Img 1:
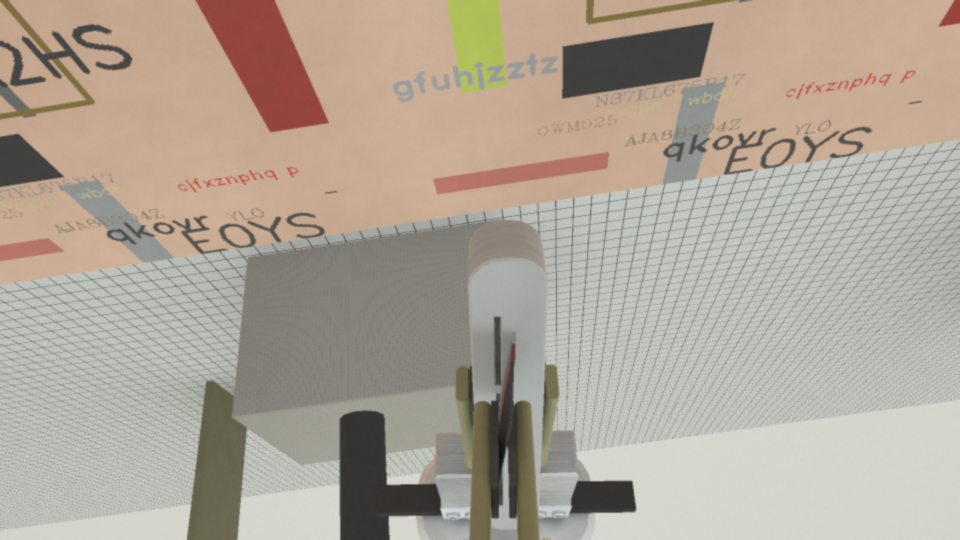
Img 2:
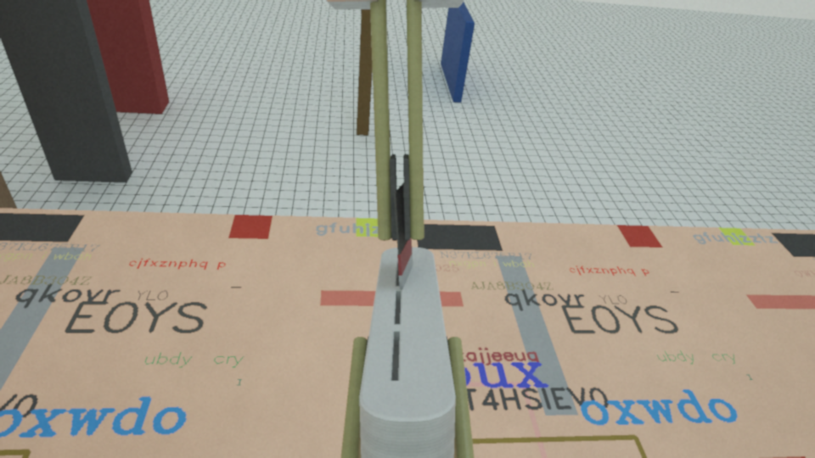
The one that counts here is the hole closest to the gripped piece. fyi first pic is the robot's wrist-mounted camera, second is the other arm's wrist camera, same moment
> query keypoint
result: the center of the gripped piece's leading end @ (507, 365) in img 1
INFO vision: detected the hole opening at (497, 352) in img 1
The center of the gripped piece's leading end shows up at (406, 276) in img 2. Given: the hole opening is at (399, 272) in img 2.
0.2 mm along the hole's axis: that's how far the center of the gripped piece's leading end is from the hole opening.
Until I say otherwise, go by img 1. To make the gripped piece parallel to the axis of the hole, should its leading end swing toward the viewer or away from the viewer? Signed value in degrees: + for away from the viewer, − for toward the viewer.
-1

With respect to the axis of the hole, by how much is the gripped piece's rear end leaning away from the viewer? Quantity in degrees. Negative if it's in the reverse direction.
-1

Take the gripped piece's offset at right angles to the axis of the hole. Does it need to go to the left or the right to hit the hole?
left

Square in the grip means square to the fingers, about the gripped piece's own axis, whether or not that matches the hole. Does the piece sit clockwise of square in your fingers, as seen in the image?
Yes

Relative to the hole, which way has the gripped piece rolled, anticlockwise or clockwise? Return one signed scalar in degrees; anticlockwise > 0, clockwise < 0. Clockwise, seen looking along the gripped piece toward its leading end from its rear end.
-8

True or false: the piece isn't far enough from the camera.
False

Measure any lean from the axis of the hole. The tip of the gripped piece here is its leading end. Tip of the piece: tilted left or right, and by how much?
Right by 4°

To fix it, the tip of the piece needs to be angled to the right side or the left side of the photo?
It needs to be angled to the left side.
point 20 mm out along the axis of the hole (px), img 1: (500, 417)
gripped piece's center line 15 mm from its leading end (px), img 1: (505, 412)
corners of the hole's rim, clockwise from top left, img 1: (494, 317), (500, 317), (501, 385), (495, 385)
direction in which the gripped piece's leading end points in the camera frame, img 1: [0.07, -0.57, 0.82]
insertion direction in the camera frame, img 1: [0.00, -0.58, 0.82]
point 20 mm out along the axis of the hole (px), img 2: (399, 208)
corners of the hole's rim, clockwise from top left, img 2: (397, 261), (402, 261), (401, 285), (396, 285)
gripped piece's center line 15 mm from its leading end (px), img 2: (403, 227)
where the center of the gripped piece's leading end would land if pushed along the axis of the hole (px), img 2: (406, 277)
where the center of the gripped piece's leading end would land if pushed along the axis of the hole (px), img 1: (507, 364)

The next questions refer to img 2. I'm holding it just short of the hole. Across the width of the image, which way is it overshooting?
To the right.

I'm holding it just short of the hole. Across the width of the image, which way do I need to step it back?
To the left.

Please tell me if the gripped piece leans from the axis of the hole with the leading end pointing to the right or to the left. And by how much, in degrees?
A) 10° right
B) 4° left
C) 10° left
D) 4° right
D

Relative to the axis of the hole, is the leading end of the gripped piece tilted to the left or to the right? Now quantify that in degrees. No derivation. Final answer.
4° right
